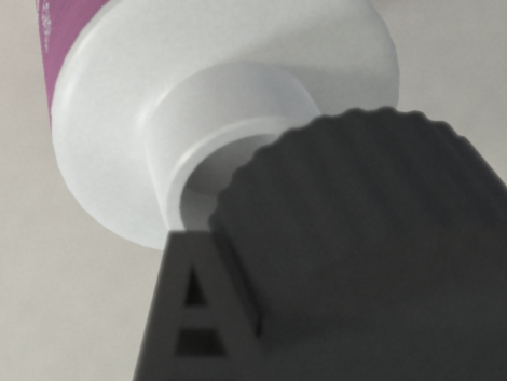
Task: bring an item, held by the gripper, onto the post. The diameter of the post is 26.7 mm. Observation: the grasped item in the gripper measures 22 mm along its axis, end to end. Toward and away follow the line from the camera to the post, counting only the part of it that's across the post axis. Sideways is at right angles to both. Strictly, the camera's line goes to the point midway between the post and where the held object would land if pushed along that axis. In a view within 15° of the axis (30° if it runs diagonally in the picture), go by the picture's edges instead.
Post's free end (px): (256, 199)
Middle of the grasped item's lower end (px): (343, 225)
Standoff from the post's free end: 13.9 mm
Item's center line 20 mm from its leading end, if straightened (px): (403, 337)
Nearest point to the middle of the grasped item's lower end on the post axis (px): (282, 261)

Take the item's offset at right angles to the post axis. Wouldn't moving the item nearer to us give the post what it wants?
No

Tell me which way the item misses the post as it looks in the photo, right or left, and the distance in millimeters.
Right, 8.6 millimeters

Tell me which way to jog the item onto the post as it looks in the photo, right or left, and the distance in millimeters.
Left, 8.6 millimeters

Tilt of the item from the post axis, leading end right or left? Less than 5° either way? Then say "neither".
neither
